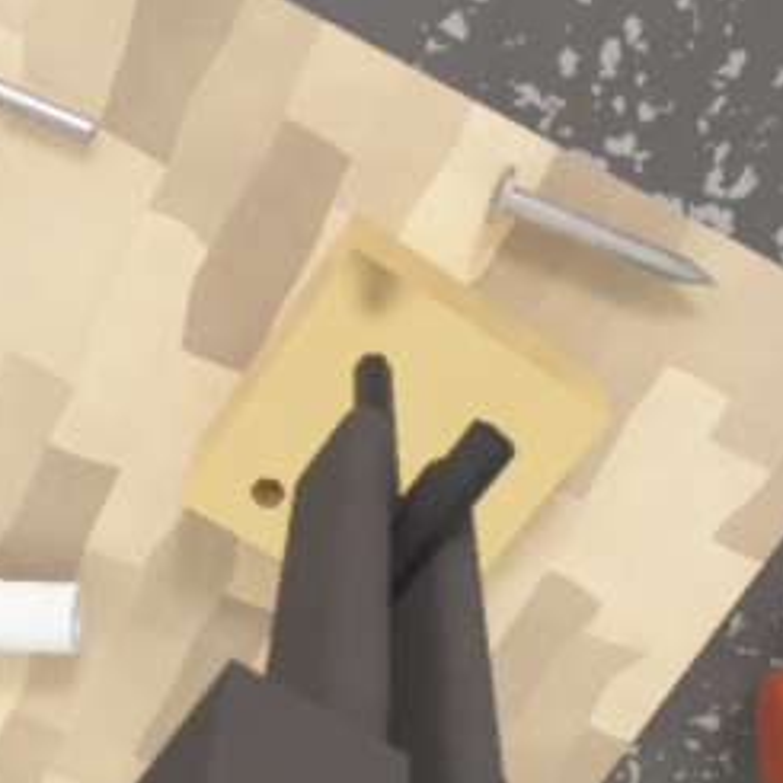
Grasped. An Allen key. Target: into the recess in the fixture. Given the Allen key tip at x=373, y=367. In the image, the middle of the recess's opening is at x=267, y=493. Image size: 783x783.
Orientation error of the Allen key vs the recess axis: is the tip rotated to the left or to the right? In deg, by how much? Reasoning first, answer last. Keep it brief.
Tip at x=373, y=367
10 mm back along its center line: x=374, y=392
If it were straight, that would be at x=372, y=391
The difference has a component of 1.3 px to the right
At about 6.43 px/mm, that's 1.3 / 6.43 = 0.2 mm
Its tail end leans asin(0.2 / 10) = 1° that way, so its tip points to the left
So: Left, 1 deg
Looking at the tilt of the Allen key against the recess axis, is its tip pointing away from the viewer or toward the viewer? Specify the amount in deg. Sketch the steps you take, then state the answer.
If it were straight, the Allen key would be seen about 22° from end-on
It's seen about 23° from end-on
Its tail end leans 23 - 22 = 1° away from the viewer, so its tip points toward the viewer
So: Toward, 1 deg
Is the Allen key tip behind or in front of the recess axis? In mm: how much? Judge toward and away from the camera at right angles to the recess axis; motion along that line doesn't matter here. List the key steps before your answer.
Tip at x=373, y=367, recess at x=267, y=493
Gap along the axis ≈ 16.0 mm
Pushed straight in, it lands at x=373, y=333
Its miss has a component of 169.7 px toward the viewer
Scale that way ≈ 5.11 px/mm
Offset = 169.7 / 5.11 = 33.2 mm
So: In front, 33.2 mm
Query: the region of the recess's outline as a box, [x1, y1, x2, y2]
[249, 477, 285, 508]
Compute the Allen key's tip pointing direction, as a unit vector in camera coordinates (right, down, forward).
[-0.04, -0.46, 0.89]
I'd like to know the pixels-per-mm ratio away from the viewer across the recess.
4.8
